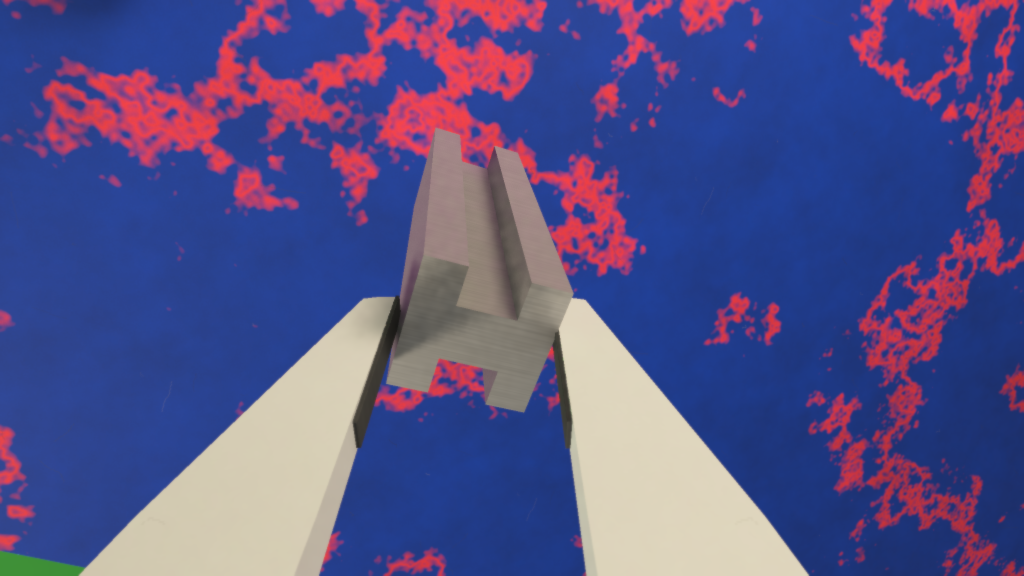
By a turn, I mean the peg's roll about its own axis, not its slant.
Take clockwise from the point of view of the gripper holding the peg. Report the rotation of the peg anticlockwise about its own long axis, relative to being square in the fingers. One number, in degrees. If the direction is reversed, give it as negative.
-17.8
